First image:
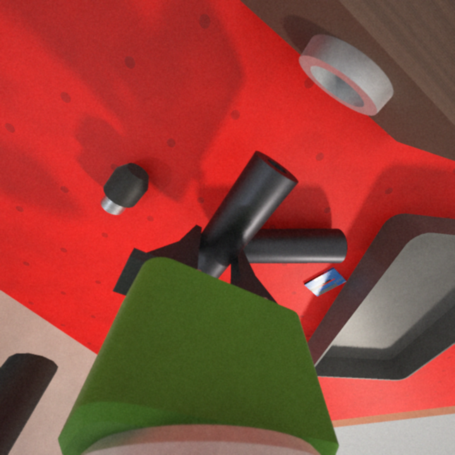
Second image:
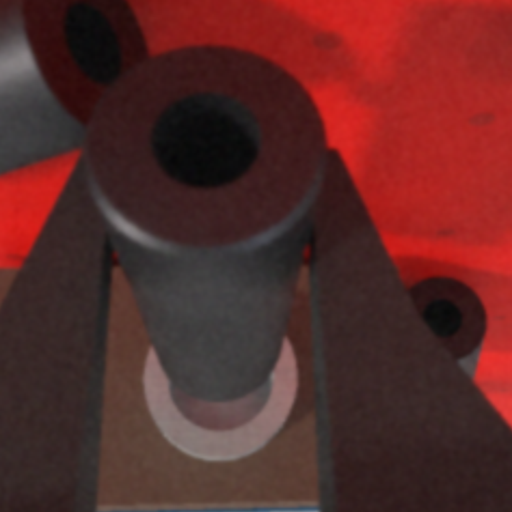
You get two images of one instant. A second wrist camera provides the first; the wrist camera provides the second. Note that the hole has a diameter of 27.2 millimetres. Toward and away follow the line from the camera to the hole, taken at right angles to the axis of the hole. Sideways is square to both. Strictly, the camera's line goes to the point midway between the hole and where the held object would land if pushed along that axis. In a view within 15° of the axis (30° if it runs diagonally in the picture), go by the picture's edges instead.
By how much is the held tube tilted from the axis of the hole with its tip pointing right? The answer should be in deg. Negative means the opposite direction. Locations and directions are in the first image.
0
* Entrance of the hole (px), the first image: (336, 87)
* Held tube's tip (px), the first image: (277, 166)
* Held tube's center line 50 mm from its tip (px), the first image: (226, 235)
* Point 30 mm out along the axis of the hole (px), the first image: (288, 150)
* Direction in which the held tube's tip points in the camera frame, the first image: [0.52, -0.71, -0.47]
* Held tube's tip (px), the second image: (219, 335)
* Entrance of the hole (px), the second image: (220, 374)
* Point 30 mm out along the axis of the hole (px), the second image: (219, 345)
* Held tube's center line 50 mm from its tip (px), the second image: (213, 250)
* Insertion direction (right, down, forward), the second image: [-0.04, 0.50, 0.86]
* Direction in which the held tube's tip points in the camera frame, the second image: [-0.04, 0.50, 0.86]
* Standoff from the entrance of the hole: 39.0 mm
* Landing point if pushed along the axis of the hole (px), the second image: (220, 374)
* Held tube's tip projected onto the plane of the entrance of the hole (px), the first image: (336, 87)
